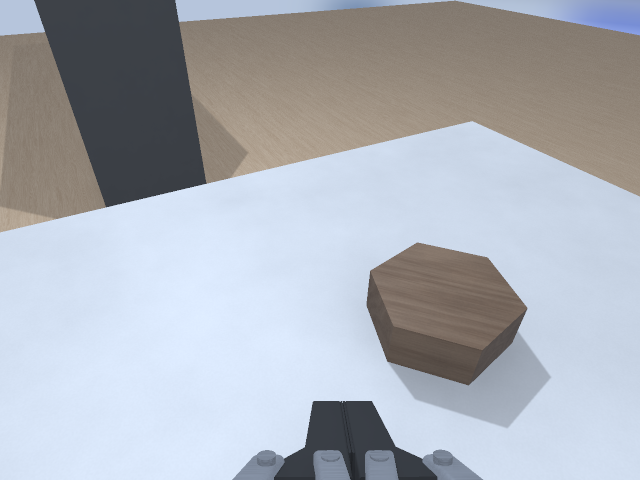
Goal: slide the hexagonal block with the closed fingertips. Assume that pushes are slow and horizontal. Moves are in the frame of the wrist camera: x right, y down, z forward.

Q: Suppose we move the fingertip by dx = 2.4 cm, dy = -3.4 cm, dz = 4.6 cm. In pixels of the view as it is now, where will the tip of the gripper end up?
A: (390, 294)

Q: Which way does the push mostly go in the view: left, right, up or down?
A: up

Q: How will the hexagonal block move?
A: It slides, and turns clockwise by about 25° (seen from above).
